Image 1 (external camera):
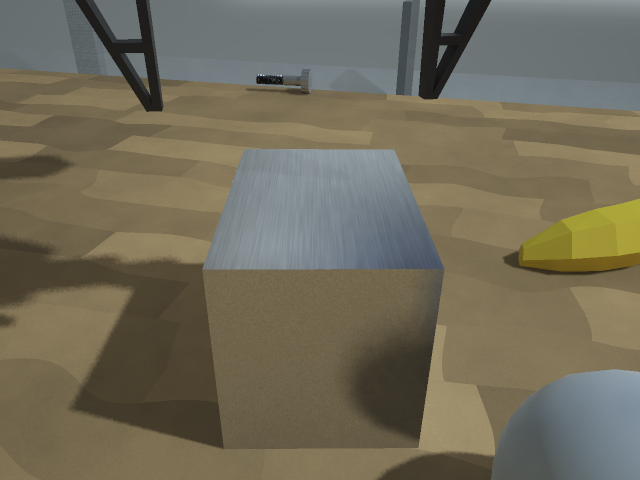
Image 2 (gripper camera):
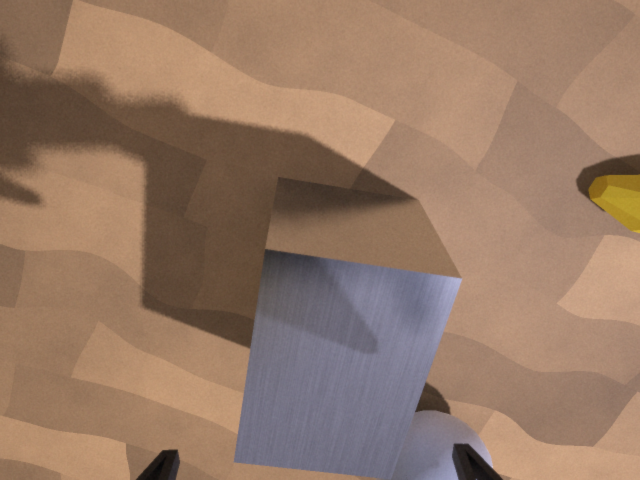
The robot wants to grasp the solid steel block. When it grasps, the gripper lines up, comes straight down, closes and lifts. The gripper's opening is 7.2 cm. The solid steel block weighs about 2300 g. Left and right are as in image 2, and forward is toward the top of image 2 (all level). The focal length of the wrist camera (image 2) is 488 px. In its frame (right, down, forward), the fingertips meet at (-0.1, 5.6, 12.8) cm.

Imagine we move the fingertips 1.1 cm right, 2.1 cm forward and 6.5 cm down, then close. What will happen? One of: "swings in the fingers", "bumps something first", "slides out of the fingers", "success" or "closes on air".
swings in the fingers
